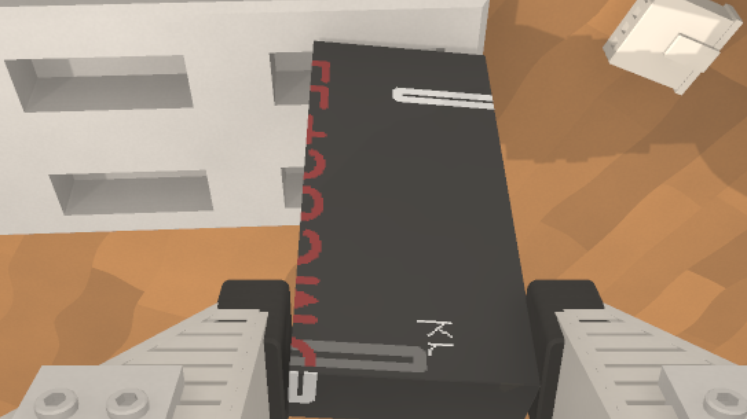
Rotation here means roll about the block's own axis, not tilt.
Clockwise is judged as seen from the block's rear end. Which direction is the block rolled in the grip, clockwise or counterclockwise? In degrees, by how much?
6° clockwise
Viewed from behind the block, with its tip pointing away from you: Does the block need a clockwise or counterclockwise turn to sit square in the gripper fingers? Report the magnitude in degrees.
6° counterclockwise
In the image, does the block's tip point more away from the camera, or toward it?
away
